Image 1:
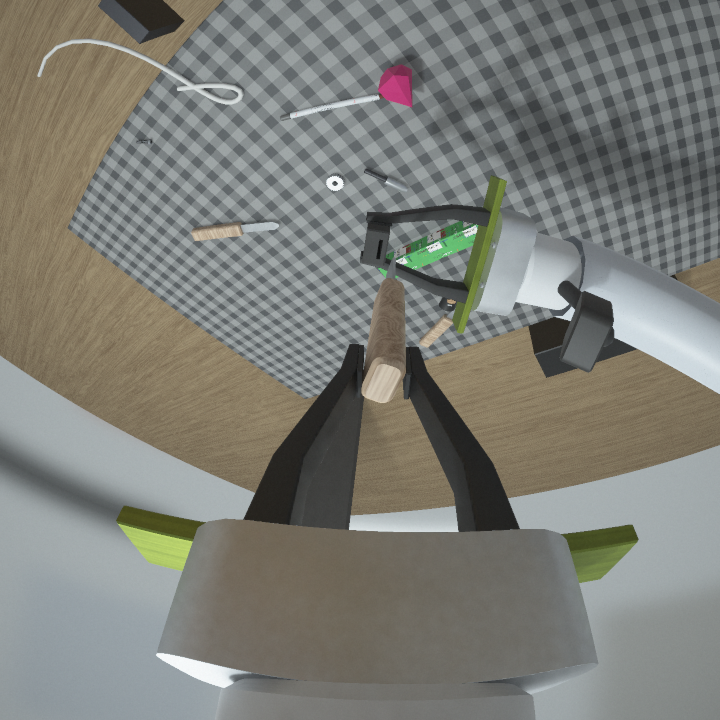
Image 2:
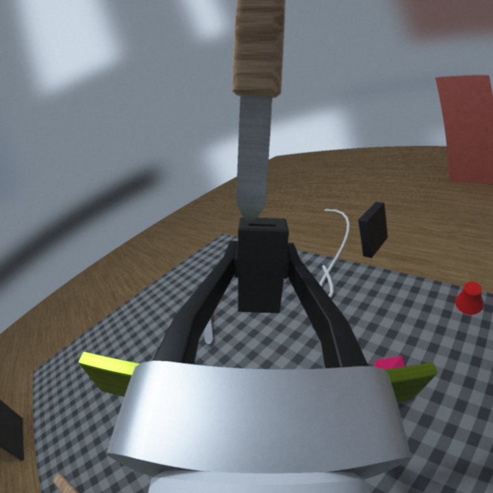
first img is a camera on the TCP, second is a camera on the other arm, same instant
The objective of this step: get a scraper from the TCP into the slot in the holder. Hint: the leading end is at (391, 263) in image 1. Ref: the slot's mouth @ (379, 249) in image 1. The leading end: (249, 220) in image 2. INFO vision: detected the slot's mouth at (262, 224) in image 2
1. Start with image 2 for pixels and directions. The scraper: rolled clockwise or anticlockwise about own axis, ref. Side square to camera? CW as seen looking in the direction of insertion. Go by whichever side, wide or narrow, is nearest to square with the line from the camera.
clockwise

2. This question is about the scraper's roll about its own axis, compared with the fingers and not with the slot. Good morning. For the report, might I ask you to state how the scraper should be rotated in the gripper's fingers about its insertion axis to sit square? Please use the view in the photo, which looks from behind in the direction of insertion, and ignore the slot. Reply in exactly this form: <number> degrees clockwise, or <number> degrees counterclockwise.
18 degrees counterclockwise

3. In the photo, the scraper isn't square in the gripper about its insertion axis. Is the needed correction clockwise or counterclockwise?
Counterclockwise

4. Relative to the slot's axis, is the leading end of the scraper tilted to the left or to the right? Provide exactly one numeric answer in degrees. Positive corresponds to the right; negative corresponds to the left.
-1

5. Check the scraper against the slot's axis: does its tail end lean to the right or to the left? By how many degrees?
right, 1°

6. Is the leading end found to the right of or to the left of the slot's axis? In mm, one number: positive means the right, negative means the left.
-6.6

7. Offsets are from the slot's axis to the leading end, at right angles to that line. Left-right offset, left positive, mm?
6.6 mm

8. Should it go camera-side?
No.

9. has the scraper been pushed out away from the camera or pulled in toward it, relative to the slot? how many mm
pulled in toward the camera, 9.5 mm

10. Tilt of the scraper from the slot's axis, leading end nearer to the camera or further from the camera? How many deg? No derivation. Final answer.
nearer, 3°

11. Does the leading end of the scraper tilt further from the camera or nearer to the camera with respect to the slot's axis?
nearer

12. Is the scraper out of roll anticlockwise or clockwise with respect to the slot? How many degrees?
clockwise, 11°
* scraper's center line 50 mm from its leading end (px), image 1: (389, 288)
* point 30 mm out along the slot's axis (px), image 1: (379, 263)
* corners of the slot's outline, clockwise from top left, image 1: (379, 239), (383, 240), (379, 259), (376, 258)
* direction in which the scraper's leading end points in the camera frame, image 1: [0.09, -0.53, 0.84]
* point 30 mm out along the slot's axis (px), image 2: (264, 169)
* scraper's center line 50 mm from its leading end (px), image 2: (255, 116)
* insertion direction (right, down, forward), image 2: [-0.02, 0.87, 0.49]
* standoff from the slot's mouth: 6.3 mm
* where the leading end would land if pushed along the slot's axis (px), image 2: (249, 232)
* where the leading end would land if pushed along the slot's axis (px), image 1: (391, 260)

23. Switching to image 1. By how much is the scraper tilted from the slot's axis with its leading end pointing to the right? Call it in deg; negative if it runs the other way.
2

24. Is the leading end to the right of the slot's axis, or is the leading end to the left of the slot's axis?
right
